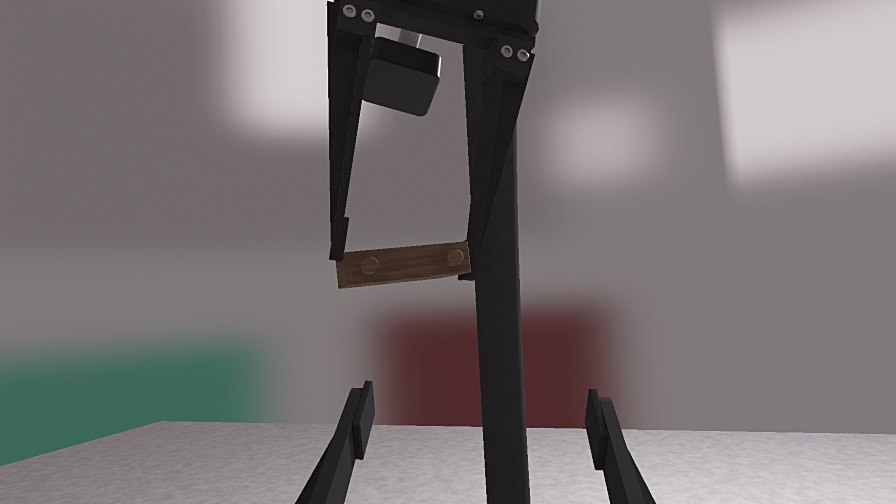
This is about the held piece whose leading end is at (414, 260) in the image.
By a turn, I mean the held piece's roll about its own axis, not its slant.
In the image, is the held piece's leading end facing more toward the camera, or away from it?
toward

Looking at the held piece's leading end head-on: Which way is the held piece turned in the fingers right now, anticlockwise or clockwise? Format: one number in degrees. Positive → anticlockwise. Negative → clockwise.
14

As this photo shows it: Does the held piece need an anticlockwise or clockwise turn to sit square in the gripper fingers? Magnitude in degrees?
14 deg clockwise
